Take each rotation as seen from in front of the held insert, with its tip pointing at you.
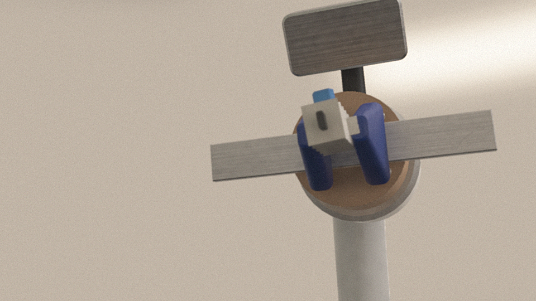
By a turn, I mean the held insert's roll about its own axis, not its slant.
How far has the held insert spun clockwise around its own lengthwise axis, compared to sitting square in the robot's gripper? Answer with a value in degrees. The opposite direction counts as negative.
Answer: -6.0
